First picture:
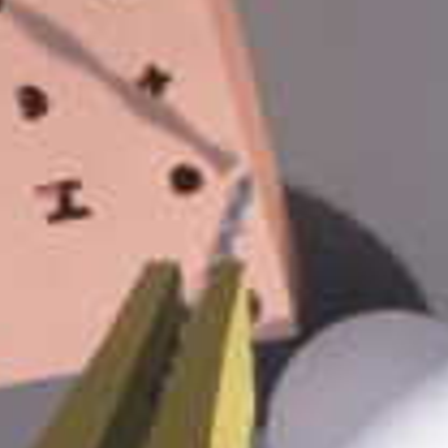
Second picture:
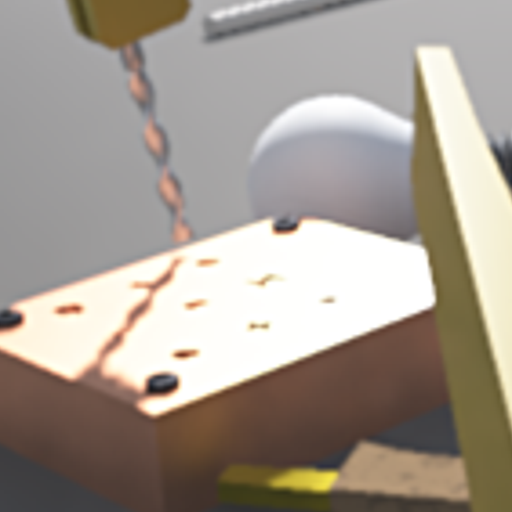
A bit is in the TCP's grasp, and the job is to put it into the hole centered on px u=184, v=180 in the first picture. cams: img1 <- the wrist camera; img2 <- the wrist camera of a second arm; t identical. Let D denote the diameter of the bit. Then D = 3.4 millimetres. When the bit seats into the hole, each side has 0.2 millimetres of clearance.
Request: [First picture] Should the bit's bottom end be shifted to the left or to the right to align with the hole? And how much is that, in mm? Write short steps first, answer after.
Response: Leading end at (247, 187), hole at (184, 180)
Gap along the axis ≈ 2.1 mm
Pushed straight in, it lands at (248, 177)
Its miss has a component of 63.2 px to the right
Scale that way ≈ 9.3 px/mm
Offset = 63.2 / 9.3 = 6.8 mm
=> Left, 6.8 mm
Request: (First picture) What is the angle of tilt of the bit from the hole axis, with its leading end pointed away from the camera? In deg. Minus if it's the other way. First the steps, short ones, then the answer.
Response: If it were straight, the bit would be seen about 31° from end-on
It's seen about 21° from end-on
Its rear end leans 31 - 21 = 10° nearer to the camera, so its leading end points further from the camera
=> 10
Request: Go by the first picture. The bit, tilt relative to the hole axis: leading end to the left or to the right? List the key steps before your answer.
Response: Leading end at (247, 187)
10 mm back along its center line: (235, 219)
If it were straight, that would be at (243, 237)
The difference has a component of 9.4 px to the left
At about 9.76 px/mm, that's 9.4 / 9.76 = 1.0 mm
Its rear end leans asin(1.0 / 10) = 6° that way, so its leading end points to the right
=> Right
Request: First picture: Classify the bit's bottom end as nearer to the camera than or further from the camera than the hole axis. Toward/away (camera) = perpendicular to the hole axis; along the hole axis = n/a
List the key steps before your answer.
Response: The first picture: leading end at (247, 187), hole at (184, 180)
The second picture: leading end at (183, 238), hole at (207, 262)
Let g be the gap along the axis, d the offset away from the first picture's camera, and s the offset to the right in the first picture
s ≈ 6.8 mm
In the first picture it looks -0.2 mm out along the axis: 0.52 g + 0.85 d - 0.03 s = -0.2
In the second picture it looks 3.9 mm out along the axis: 0.95 g + 0.09 d + 0.3 s = 3.9
Solving: g = 2.1 mm, d = -1.3 mm
=> Nearer
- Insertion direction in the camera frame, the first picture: [-0.06, -0.57, 0.82]
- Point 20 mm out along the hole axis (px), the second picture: (194, 133)
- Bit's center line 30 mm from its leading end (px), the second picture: (133, 60)
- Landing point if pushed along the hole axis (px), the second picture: (184, 251)
